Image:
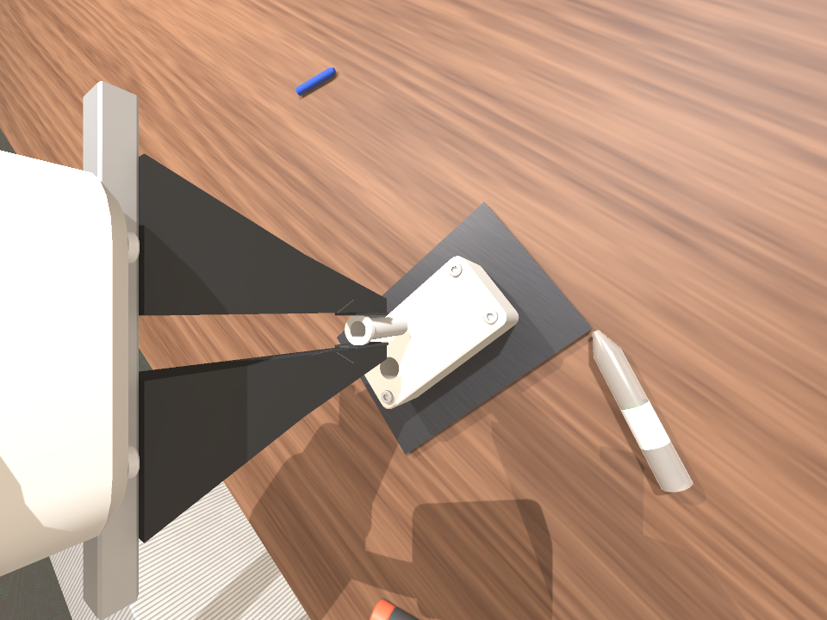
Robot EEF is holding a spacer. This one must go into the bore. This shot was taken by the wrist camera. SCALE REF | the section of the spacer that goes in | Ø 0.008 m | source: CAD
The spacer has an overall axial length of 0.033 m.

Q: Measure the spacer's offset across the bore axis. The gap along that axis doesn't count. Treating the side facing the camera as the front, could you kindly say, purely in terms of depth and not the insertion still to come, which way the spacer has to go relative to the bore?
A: Toward the back
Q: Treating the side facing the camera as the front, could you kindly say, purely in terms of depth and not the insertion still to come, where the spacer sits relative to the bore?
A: In front of it
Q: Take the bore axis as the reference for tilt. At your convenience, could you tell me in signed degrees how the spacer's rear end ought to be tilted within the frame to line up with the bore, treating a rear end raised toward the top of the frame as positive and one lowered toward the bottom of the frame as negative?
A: +2°
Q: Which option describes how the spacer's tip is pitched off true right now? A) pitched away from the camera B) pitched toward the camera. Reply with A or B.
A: A
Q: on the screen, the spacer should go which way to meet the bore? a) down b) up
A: a
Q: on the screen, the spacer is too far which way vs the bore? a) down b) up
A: b
